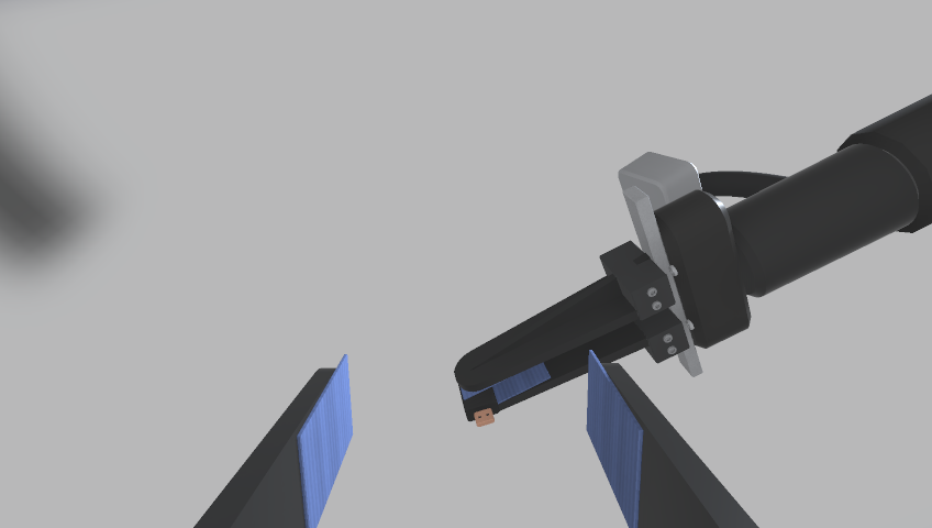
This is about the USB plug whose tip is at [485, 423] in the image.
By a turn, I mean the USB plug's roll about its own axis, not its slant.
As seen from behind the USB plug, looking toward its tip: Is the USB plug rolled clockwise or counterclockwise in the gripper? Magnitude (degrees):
Counterclockwise, 13°
